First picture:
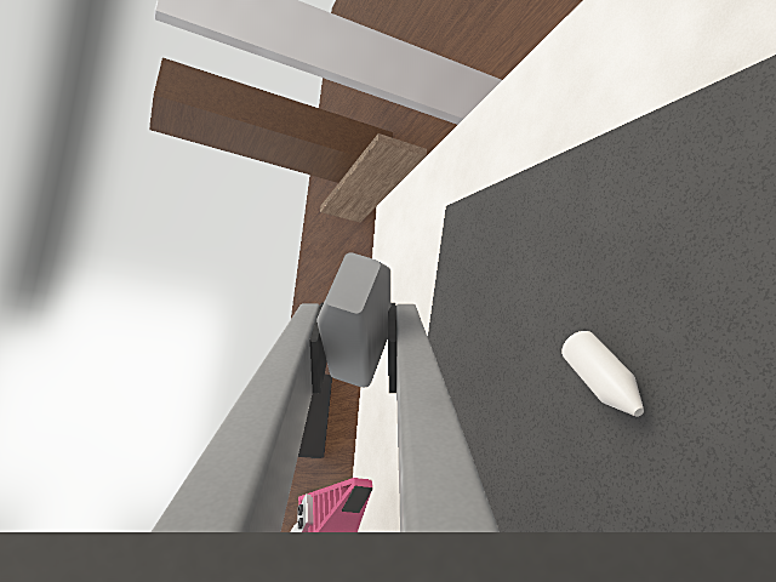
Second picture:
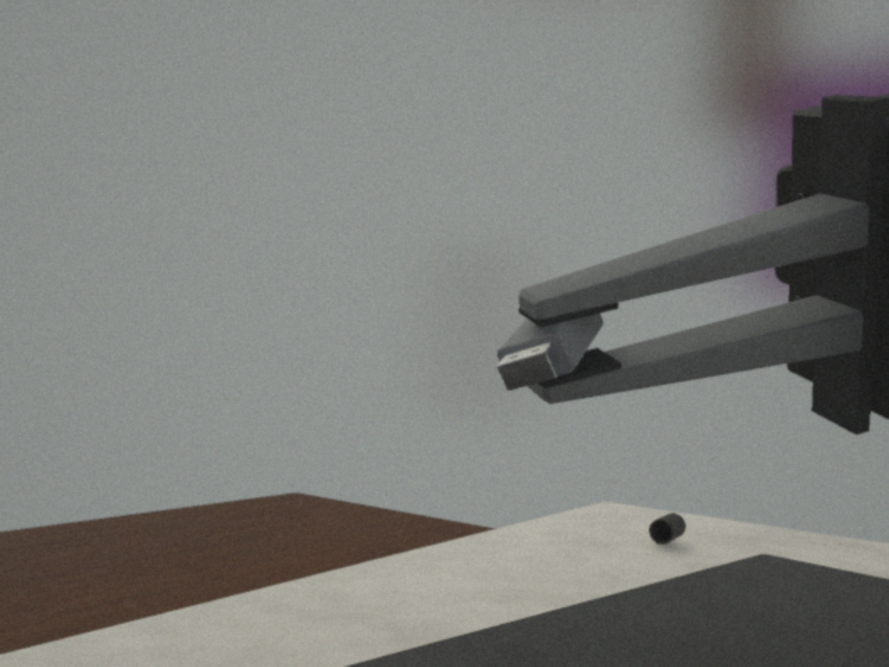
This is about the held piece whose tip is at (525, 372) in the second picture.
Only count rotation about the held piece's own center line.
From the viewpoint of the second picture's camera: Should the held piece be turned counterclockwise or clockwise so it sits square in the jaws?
Clockwise

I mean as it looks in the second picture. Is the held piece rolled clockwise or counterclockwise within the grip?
Counterclockwise

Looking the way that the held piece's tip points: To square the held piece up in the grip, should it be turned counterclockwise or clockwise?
Counterclockwise
